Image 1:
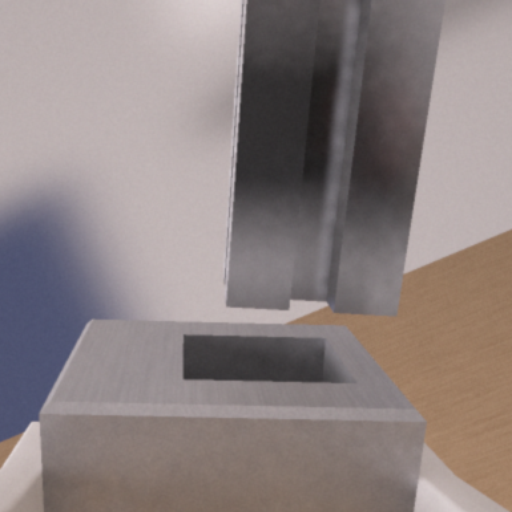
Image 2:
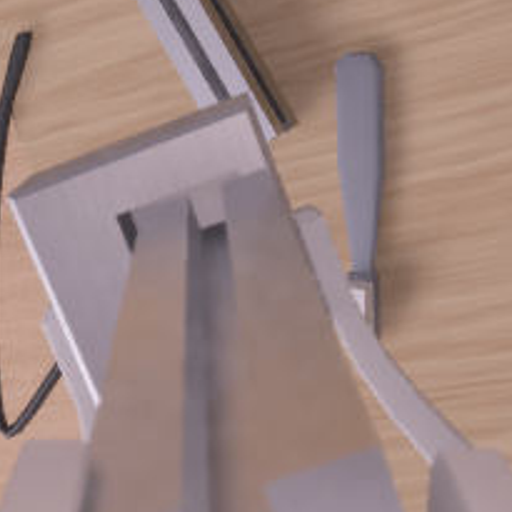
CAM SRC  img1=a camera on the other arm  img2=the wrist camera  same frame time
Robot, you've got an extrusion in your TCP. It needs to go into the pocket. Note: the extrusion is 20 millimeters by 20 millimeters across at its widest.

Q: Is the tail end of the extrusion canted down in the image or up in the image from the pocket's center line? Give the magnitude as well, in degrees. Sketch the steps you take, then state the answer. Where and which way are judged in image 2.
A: Tip at [226, 250]
50 mm back along its center line: [235, 325]
If it were straight, that would be at [223, 321]
The difference has a component of 4.3 px down in the image
At about 8.14 px/mm, that's 4.3 / 8.14 = 0.5 mm
Its tail end leans asin(0.5 / 50) = 1° that way, so its tip points up in the image
=> 1° down
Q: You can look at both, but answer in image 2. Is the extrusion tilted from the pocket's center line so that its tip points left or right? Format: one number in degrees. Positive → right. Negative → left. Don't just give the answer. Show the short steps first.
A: Tip at [226, 250]
50 mm back along its center line: [235, 325]
If it were straight, that would be at [223, 321]
The difference has a component of 11.9 px right
At about 8.34 px/mm, that's 11.9 / 8.34 = 1.4 mm
Its tail end leans asin(1.4 / 50) = 2° that way, so its tip points left
=> -2
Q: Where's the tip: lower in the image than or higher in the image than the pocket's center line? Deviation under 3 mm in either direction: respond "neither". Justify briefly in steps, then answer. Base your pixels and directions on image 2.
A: Tip at [226, 250], pocket at [200, 253]
Gap along the axis ≈ 8.6 mm
Pushed straight in, it lands at [226, 240]
Its miss has a component of 12.0 px up in the image
Scale that way ≈ 6.14 px/mm
Offset = 12.0 / 6.14 = 2.0 mm
=> neither
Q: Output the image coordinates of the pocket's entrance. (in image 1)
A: [261, 356]
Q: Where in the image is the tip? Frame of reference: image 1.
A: [301, 292]
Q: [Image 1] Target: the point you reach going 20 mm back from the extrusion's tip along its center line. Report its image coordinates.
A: [318, 129]
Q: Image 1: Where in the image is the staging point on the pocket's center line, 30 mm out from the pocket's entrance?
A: [276, 115]
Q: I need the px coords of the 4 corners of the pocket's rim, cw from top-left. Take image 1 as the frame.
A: [183, 334], [325, 338], [357, 383], [182, 379]
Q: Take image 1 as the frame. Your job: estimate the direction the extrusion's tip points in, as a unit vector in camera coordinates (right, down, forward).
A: [-0.05, 0.93, 0.36]
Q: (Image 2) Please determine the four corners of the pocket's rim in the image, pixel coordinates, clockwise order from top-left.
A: [115, 215], [237, 168], [283, 289], [164, 334]
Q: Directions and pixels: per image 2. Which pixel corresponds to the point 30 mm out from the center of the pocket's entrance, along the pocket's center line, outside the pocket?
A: [195, 289]
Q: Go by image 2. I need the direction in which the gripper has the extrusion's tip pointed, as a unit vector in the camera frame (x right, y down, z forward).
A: [-0.06, -0.28, 0.96]
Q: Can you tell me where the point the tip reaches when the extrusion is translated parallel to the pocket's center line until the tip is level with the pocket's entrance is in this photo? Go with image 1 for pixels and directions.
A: [296, 356]
